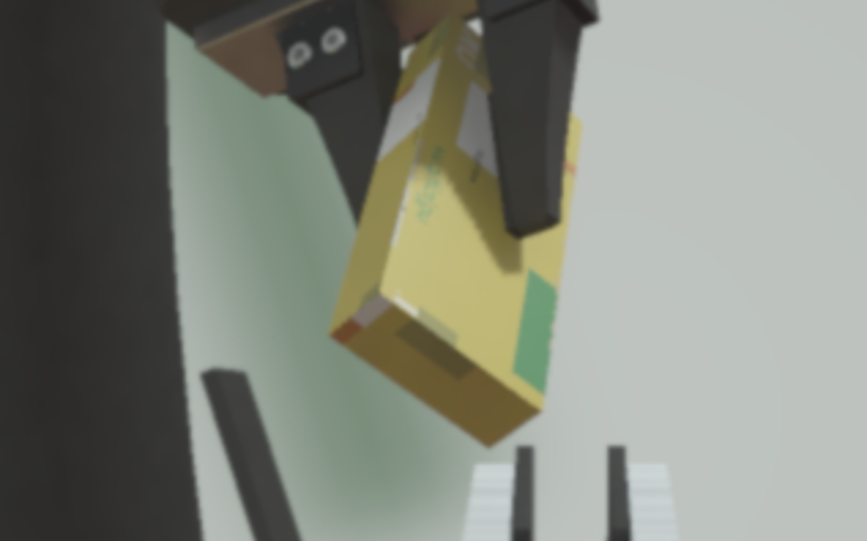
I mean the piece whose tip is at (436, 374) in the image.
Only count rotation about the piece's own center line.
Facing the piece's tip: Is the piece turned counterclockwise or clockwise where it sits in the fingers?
Counterclockwise
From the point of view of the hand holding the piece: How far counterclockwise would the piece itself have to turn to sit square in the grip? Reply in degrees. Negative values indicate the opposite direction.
+19.7
